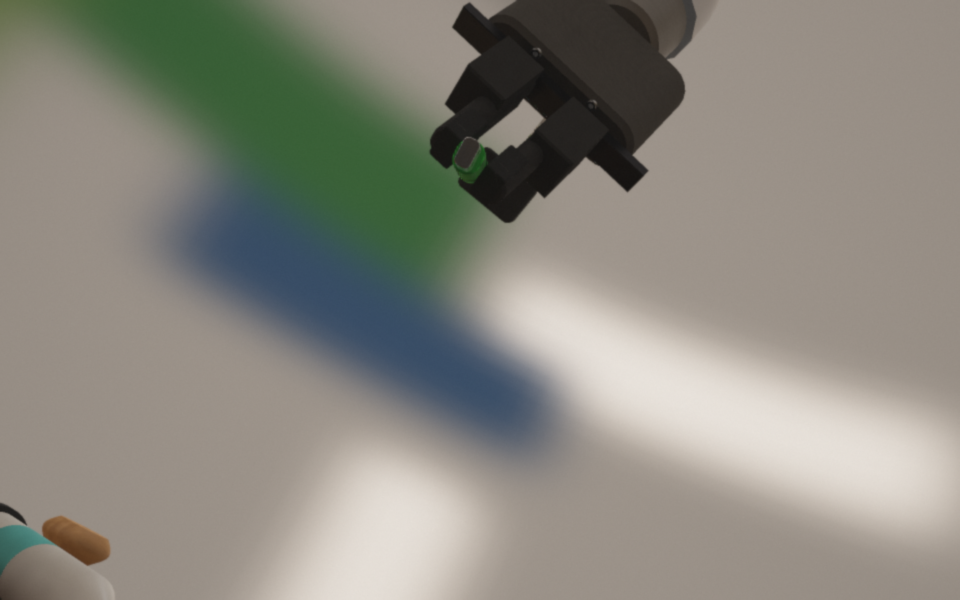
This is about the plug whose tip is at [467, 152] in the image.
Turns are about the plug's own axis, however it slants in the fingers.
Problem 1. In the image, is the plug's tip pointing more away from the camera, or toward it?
Toward

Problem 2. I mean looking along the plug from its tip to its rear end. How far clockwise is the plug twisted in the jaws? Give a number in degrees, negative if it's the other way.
-16
